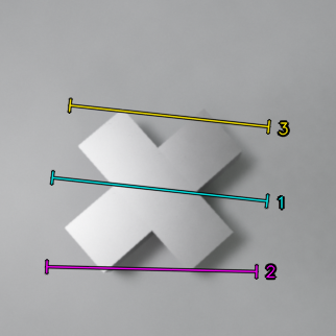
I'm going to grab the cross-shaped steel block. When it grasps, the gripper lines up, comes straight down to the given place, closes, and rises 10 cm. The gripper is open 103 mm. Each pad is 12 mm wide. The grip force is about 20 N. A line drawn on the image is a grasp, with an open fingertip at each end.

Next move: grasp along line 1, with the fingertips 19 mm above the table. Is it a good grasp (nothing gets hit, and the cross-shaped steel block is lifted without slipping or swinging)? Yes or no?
Yes
